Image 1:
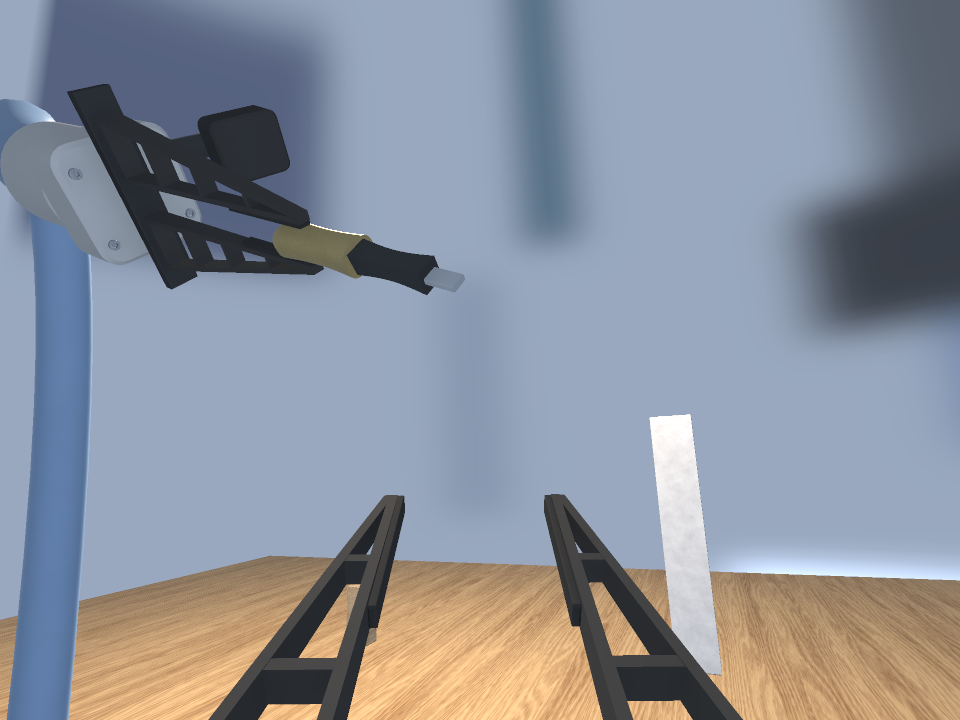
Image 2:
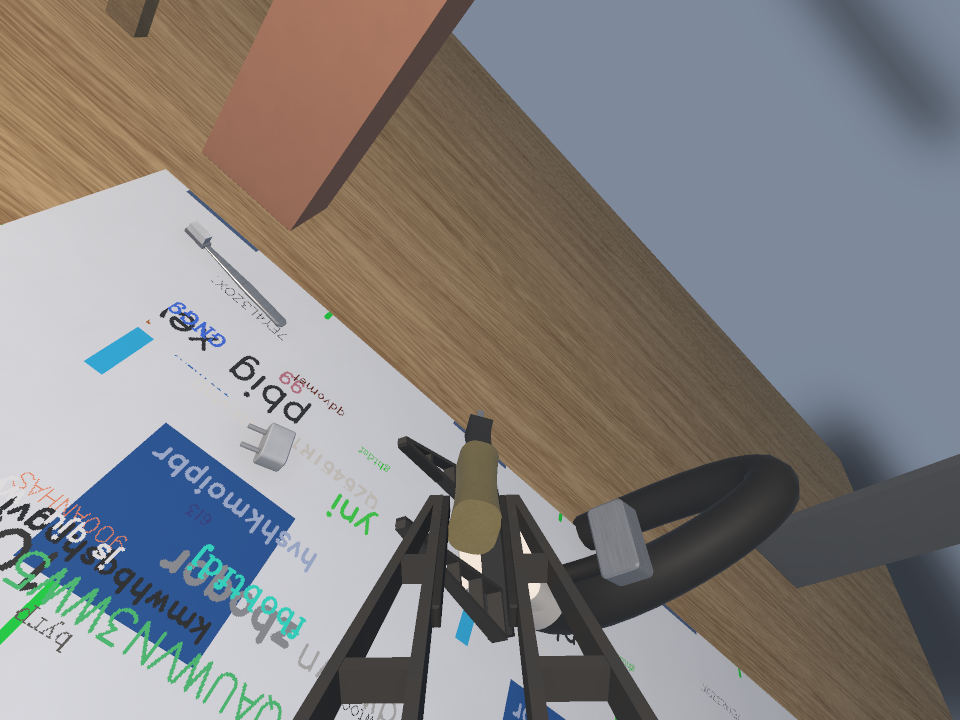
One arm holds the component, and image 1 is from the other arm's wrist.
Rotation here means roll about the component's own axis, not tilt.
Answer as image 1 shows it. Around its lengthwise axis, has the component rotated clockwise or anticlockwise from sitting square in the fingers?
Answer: Anticlockwise
